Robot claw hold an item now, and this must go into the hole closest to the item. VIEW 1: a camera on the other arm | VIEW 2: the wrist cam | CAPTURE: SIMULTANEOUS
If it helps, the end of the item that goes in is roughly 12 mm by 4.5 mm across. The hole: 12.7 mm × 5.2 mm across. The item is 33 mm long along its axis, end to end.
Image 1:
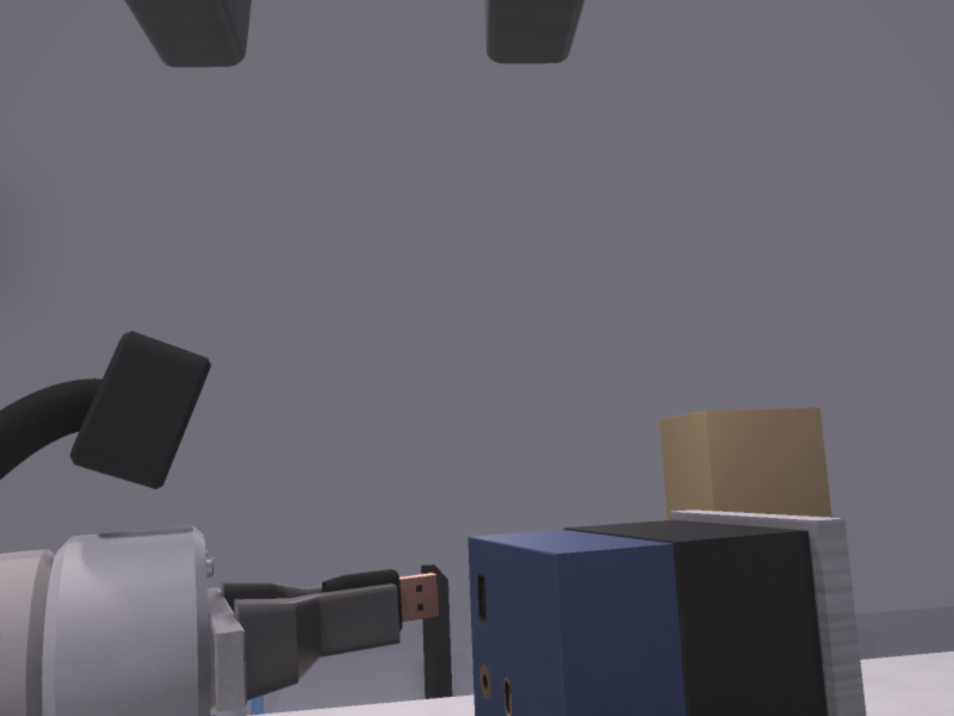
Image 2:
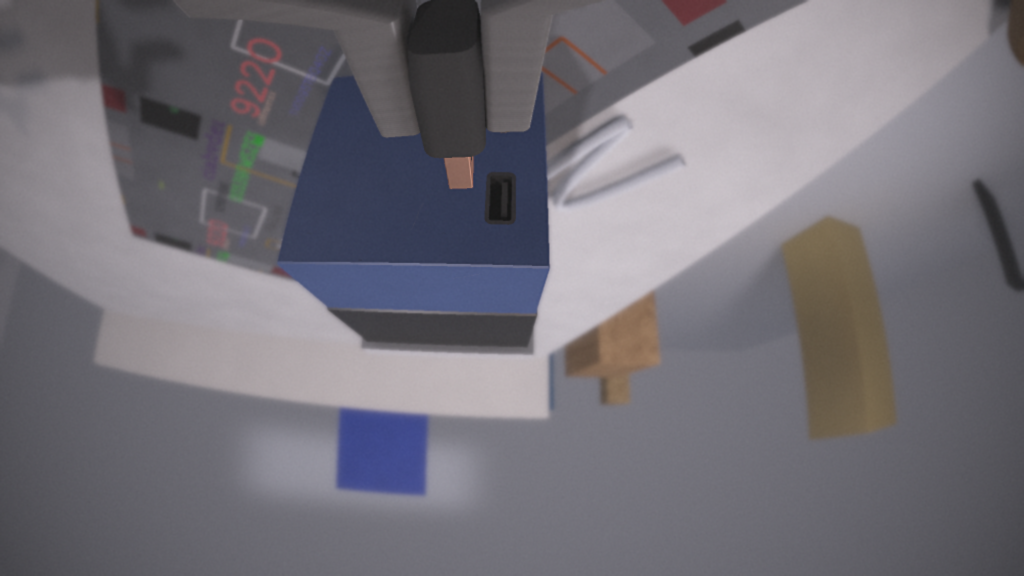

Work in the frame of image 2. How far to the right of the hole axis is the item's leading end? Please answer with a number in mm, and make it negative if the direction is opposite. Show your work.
Tip at (462, 164), hole at (500, 197)
Gap along the axis ≈ 17.3 mm
Pushed straight in, it lands at (467, 209)
Its miss has a component of 33.9 px left
Scale that way ≈ 4.29 px/mm
Offset = 33.9 / 4.29 = 7.9 mm
Answer: -7.9

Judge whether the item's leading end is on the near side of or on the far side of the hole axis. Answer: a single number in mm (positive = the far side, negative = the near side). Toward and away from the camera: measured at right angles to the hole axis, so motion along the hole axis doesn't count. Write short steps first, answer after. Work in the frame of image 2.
Image 2: tip at (462, 164), hole at (500, 197)
Image 1: tip at (436, 594), hole at (481, 597)
Let g be the gap along the axis, d the offset away from image 2's camera, and s the offset to the right in image 2
s ≈ -7.9 mm
In image 2 it looks 6.4 mm out along the axis: 0.53 g + 0.84 d + 0.06 s = 6.4
In image 1 it looks 13.5 mm out along the axis: 0.94 g + 0.03 d + 0.34 s = 13.5
Solving: g = 17.3 mm, d = -2.7 mm
Answer: -2.7

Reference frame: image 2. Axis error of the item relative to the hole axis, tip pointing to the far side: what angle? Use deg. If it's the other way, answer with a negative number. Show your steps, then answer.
Tip at (462, 164)
30 mm back along its center line: (446, 38)
If it were straight, that would be at (449, 41)
The difference has a component of 4.0 px to the far side
At about 3.96 px/mm, that's 4.0 / 3.96 = 1.0 mm
Its rear end leans asin(1.0 / 30) = 2° that way, so its tip points to the near side
Answer: -2
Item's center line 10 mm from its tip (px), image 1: (403, 599)
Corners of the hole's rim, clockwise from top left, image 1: (478, 575), (484, 577), (485, 619), (479, 616)
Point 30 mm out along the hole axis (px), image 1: (388, 606)
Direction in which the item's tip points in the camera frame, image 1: [0.93, -0.02, 0.37]
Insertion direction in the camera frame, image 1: [0.94, 0.01, 0.35]
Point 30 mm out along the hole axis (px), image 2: (502, 107)
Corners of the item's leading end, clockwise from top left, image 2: (452, 142), (474, 141), (472, 188), (449, 189)
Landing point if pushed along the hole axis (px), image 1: (490, 588)
